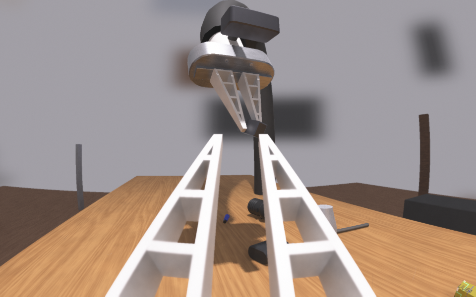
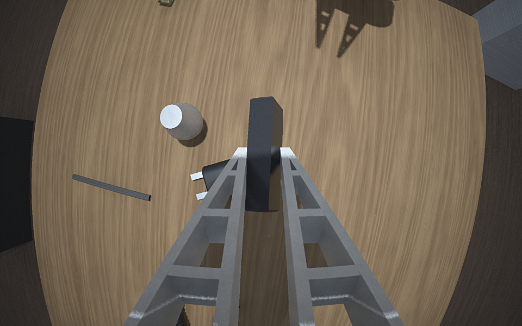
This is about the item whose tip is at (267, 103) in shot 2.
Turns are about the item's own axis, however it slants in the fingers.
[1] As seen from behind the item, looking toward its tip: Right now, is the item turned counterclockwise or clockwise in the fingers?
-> counterclockwise
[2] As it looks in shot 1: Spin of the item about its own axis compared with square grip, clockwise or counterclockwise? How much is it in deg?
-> clockwise, 19.7°
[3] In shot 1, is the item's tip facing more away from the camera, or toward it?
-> toward
